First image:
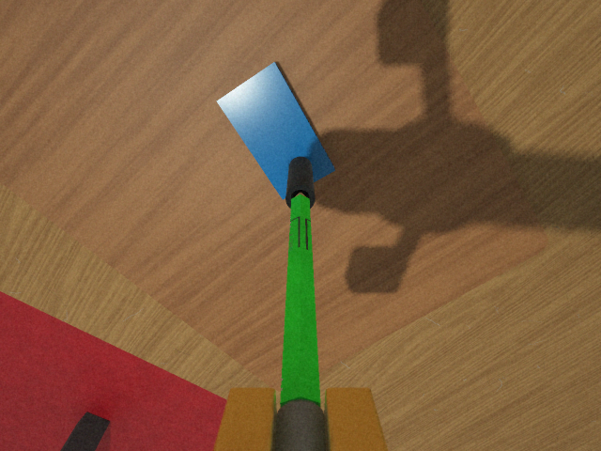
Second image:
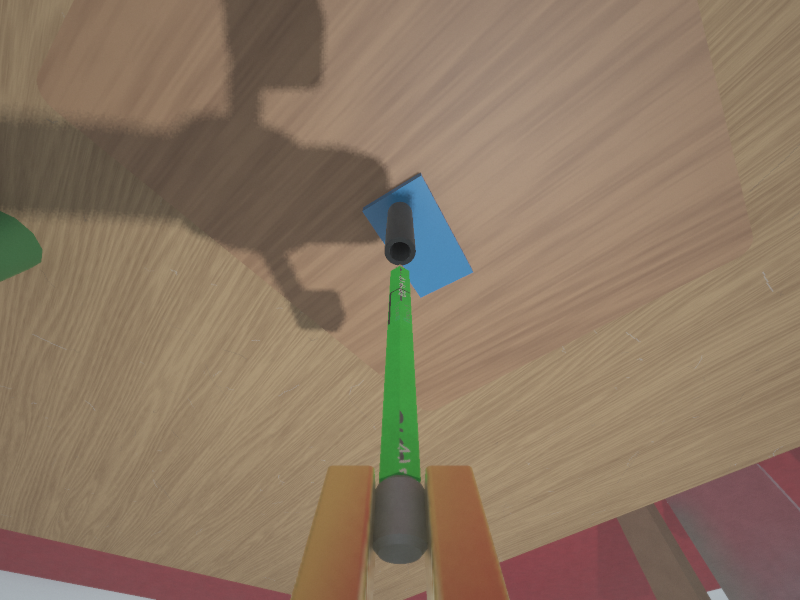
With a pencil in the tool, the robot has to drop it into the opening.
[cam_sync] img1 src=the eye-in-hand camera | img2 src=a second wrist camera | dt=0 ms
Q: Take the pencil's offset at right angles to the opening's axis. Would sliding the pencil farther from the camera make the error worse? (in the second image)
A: Yes
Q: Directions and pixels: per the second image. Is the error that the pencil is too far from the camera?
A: Yes
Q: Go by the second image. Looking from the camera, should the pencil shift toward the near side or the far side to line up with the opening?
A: Near side
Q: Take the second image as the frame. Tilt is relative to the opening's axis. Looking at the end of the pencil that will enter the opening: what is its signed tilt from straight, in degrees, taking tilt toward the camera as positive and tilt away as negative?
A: -3.4°
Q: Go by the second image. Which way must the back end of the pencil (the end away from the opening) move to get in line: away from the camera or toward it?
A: Away from the camera
